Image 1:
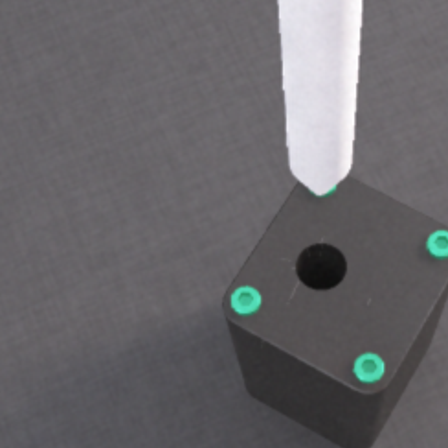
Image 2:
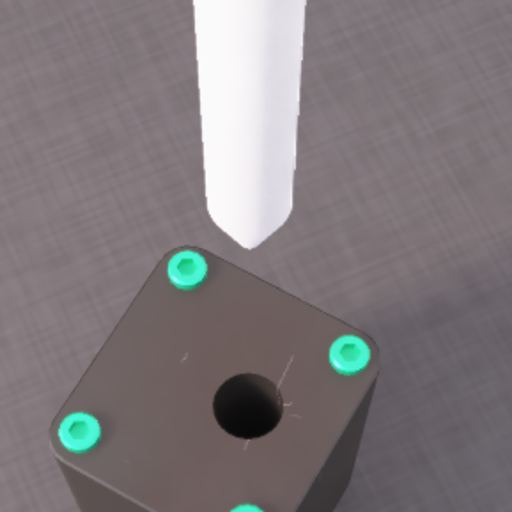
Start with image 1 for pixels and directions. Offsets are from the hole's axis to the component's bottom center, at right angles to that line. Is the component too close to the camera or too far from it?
Too close
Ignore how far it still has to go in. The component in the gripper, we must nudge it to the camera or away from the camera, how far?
Away from the camera, 5 mm.
